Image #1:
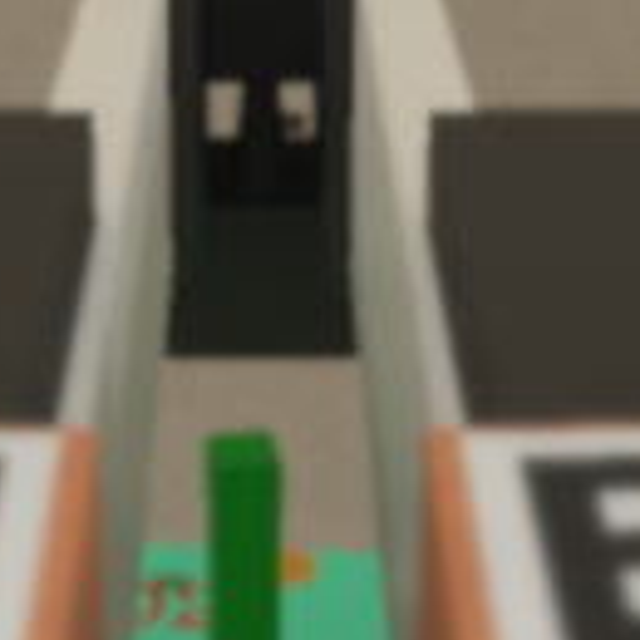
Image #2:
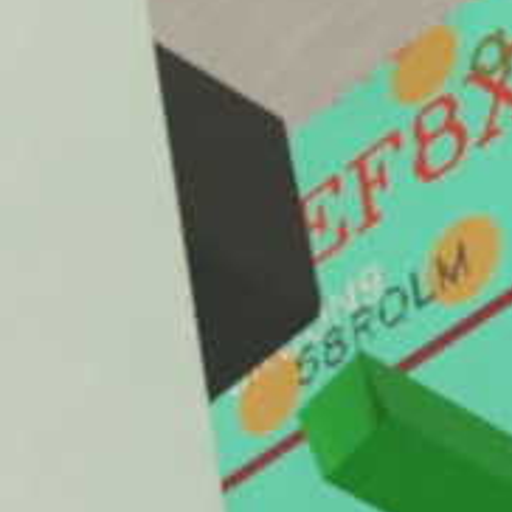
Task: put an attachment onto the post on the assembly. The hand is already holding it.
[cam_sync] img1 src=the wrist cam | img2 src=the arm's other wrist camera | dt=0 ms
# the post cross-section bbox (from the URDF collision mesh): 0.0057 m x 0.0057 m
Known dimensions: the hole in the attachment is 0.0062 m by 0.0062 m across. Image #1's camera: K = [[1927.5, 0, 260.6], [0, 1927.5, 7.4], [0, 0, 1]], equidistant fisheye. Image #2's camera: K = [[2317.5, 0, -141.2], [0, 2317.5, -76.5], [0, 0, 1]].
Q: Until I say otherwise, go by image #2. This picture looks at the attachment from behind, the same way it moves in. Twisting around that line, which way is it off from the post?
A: Clockwise.
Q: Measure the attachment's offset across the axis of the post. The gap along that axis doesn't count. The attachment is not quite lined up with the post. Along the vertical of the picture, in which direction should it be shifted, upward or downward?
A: Downward
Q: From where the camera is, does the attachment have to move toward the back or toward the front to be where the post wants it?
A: front
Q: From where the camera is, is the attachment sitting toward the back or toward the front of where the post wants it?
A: back
